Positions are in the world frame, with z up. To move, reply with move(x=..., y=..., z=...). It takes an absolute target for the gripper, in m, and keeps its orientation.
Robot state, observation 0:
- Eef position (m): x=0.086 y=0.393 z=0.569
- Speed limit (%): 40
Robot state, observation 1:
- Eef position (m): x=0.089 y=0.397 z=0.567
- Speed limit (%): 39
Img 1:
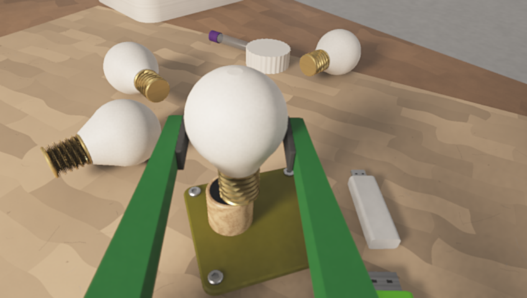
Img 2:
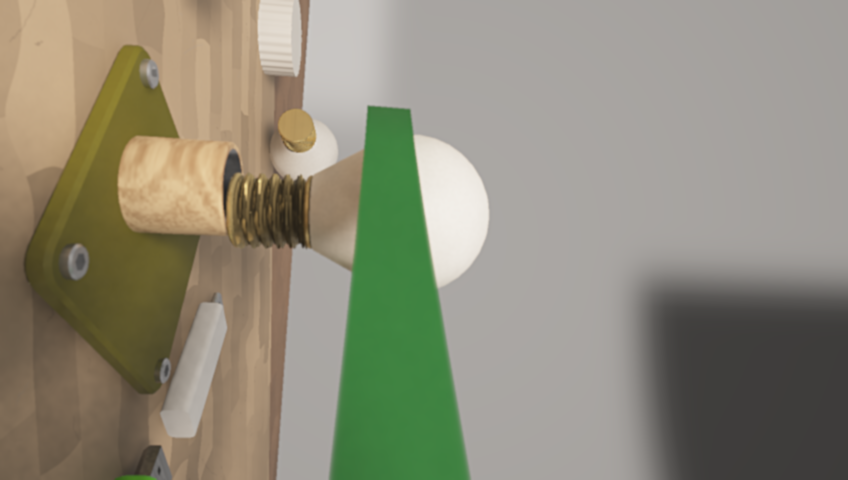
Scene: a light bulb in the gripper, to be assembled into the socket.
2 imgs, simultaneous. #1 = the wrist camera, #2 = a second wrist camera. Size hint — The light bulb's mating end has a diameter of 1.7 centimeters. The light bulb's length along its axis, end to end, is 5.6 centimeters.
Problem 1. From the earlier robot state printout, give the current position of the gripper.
x=0.089 y=0.397 z=0.567

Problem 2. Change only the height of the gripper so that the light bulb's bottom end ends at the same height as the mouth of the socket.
move(x=0.089, y=0.397, z=0.567)

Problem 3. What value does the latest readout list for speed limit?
39%

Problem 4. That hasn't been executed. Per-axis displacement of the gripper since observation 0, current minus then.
x=0.003 y=0.004 z=-0.002
